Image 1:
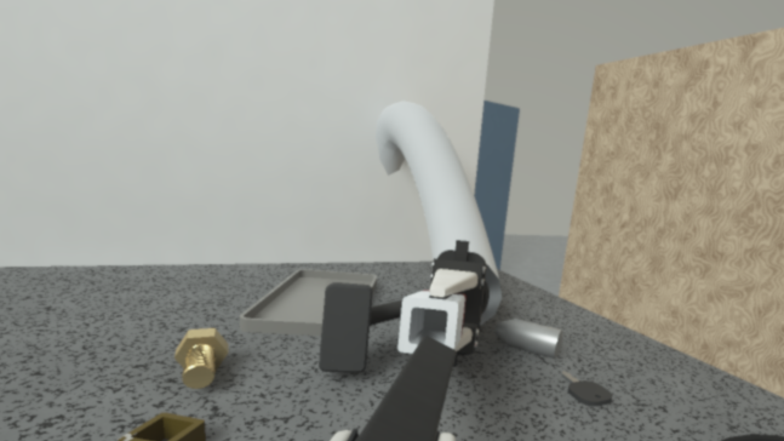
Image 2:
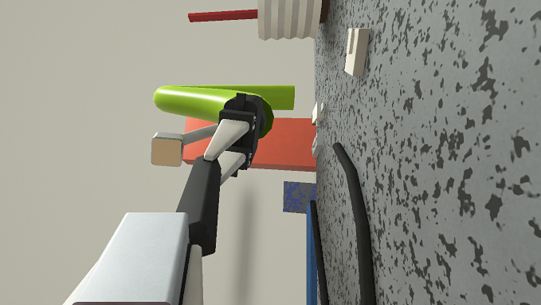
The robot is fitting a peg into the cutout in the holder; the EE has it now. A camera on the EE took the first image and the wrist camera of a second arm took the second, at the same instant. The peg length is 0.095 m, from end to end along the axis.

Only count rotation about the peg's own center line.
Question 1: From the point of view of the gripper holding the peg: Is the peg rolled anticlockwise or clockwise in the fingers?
clockwise
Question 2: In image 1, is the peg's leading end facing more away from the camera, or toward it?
away
